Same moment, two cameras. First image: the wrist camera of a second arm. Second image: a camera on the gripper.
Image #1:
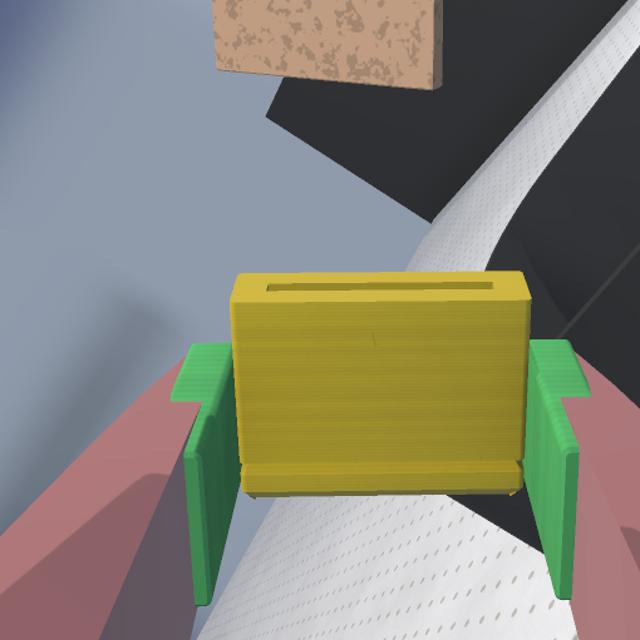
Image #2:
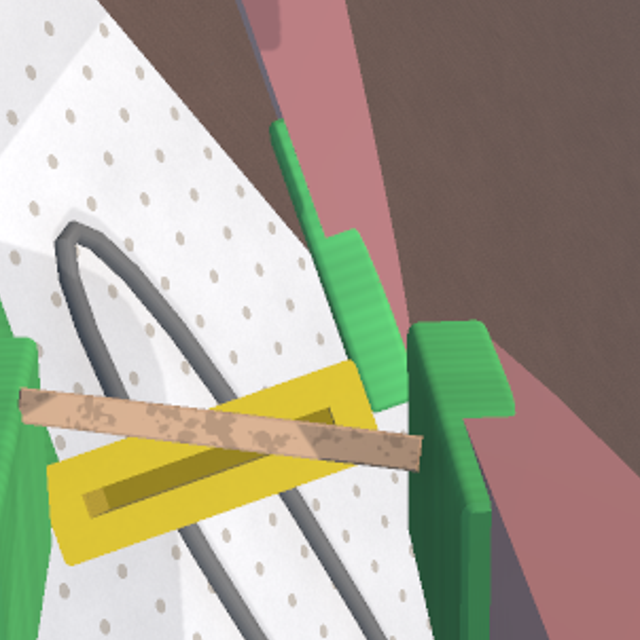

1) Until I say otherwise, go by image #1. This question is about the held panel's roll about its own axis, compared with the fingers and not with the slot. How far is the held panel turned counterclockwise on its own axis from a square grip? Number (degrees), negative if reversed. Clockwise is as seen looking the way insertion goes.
-9

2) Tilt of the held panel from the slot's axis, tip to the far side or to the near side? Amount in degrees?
0 degrees

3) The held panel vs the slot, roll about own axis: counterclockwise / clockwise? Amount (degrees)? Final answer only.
Clockwise, 27 degrees

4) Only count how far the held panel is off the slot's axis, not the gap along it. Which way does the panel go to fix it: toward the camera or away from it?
Away from the camera, 2 mm.

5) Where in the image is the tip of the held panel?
[325, 78]

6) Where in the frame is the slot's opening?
[380, 286]

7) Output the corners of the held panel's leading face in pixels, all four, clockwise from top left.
[216, 70], [227, 67], [442, 87], [432, 90]

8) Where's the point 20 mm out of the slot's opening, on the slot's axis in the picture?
[379, 144]

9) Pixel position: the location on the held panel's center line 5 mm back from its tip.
[324, 38]

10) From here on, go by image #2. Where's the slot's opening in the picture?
[209, 462]

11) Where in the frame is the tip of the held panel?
[248, 427]

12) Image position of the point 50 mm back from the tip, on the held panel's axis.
[224, 429]

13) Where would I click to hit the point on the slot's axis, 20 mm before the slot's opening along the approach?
[200, 467]

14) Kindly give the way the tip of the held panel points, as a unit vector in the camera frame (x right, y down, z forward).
[0.00, 0.00, 1.00]

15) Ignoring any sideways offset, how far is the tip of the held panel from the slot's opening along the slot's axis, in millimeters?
29 mm

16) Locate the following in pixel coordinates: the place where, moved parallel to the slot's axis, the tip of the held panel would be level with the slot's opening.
[256, 425]

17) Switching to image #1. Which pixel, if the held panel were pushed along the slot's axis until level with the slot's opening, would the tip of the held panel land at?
[331, 292]

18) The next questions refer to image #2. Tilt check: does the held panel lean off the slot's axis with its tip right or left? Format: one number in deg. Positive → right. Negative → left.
0
